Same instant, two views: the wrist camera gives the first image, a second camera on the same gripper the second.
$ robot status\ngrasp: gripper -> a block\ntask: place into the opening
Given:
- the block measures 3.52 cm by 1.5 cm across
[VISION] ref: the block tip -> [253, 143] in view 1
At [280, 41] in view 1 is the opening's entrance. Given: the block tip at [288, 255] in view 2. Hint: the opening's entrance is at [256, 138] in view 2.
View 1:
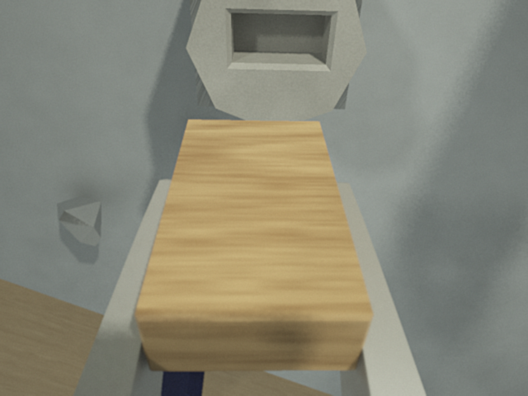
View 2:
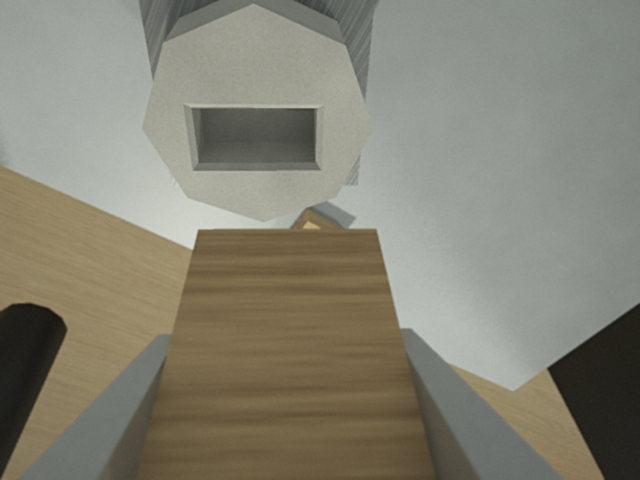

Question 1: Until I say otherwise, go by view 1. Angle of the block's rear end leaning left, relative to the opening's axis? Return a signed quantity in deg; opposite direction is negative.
-1

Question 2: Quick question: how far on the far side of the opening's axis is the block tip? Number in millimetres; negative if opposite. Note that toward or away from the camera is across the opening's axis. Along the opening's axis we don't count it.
6.8

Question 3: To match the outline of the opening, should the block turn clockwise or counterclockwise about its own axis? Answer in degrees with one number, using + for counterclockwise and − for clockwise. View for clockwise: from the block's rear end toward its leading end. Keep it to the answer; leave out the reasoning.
0

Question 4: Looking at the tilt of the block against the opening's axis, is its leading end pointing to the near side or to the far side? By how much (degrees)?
0°
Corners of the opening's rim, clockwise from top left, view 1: [230, 13], [332, 16], [326, 66], [231, 64]
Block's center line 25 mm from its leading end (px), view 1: [254, 197]
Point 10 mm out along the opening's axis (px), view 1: [281, 49]
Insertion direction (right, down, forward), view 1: [-0.01, -0.61, 0.79]
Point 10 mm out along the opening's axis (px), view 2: [254, 153]
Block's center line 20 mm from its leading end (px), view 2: [288, 328]
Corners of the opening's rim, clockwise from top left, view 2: [190, 109], [317, 110], [315, 165], [197, 165]
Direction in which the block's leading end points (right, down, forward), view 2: [-0.05, -0.61, 0.79]
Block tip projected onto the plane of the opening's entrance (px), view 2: [286, 116]
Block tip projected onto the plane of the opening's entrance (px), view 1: [255, 59]
